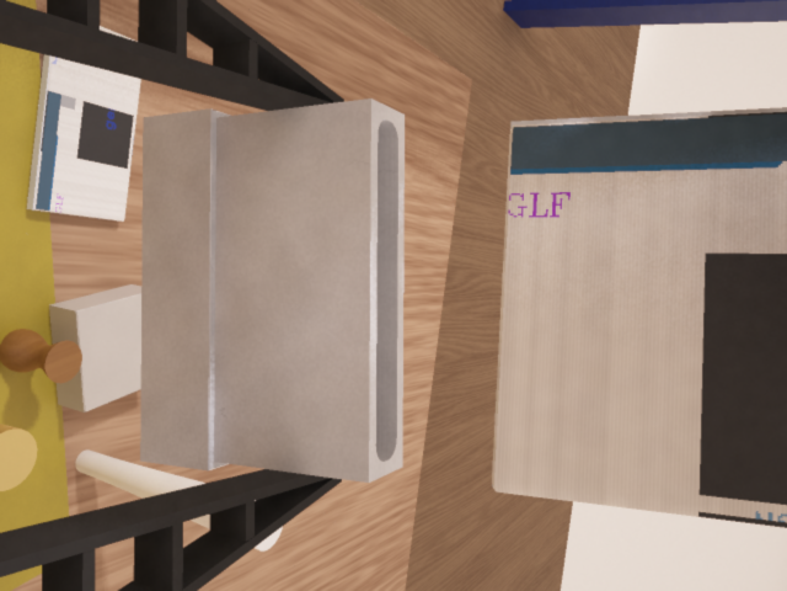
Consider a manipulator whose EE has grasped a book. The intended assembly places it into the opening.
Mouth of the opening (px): (387, 290)
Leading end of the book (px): (504, 304)
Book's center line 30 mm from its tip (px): (694, 310)
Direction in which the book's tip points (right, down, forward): [-0.93, -0.03, 0.35]
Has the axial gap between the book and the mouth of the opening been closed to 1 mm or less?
No
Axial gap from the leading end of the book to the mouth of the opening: 24.1 mm
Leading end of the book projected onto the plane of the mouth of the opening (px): (379, 302)
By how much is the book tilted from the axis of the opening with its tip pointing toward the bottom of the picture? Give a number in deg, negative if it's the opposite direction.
-1
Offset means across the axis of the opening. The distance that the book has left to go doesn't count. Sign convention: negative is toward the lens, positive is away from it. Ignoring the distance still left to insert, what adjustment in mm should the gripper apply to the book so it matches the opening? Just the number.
3.3
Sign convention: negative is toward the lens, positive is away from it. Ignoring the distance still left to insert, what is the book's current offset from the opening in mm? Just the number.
-3.3
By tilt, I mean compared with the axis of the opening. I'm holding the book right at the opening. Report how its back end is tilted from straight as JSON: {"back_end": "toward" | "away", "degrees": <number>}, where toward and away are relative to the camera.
{"back_end": "away", "degrees": 6}
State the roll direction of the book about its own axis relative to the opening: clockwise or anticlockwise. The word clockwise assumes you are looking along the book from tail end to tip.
Clockwise
